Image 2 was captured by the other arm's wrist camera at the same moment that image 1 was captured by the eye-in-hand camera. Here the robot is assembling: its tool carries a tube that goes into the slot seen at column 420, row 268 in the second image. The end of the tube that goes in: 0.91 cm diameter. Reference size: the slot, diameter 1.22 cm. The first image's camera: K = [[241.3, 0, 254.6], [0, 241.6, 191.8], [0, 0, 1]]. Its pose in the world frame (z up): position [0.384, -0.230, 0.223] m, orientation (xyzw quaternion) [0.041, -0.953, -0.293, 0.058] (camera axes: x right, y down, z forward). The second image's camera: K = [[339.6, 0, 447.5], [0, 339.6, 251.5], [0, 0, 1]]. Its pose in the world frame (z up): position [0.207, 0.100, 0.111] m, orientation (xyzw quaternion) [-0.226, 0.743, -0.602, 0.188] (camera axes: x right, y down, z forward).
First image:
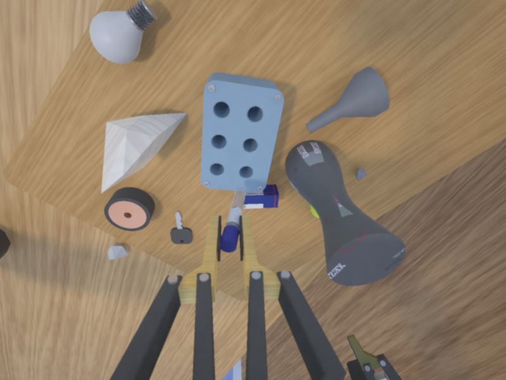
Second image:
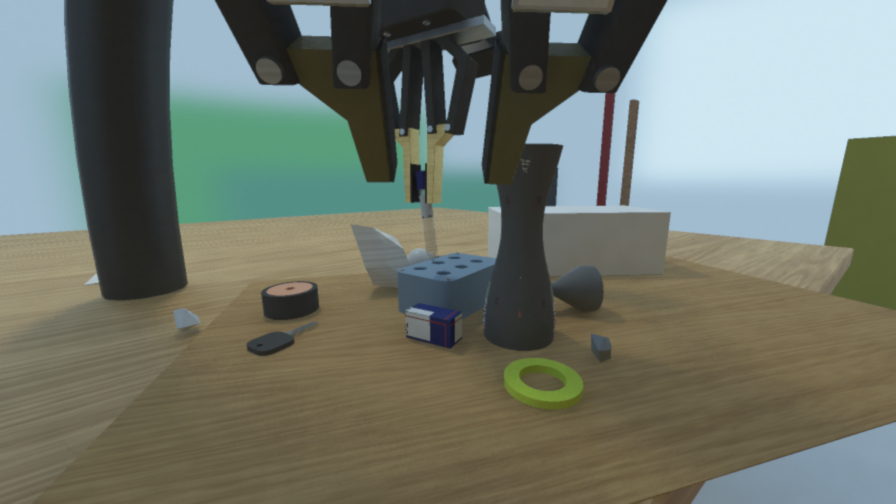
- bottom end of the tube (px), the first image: [241, 187]
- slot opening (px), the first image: [217, 169]
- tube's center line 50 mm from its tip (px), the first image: [233, 223]
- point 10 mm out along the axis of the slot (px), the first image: [216, 175]
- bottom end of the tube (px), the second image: [433, 261]
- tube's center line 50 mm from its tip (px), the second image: [425, 199]
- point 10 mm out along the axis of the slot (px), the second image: [420, 257]
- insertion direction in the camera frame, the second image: [0.01, 0.98, 0.21]
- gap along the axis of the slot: 10.8 mm
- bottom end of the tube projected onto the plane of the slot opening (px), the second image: [433, 274]
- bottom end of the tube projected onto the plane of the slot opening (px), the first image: [240, 181]
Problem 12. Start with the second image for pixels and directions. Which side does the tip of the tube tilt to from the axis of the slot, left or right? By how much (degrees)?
right, 6 deg
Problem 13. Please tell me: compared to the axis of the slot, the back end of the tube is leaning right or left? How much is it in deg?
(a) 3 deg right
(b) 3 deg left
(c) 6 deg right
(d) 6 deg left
d
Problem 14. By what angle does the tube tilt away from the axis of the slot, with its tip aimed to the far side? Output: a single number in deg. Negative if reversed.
-8
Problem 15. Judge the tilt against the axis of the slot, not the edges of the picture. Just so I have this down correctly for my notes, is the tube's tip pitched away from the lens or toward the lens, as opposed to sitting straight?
Toward
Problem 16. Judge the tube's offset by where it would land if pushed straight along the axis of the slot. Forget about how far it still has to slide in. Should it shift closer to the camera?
No
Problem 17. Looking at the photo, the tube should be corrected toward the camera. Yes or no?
No
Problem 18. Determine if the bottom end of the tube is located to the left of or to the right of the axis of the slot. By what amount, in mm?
right, 10.7 mm
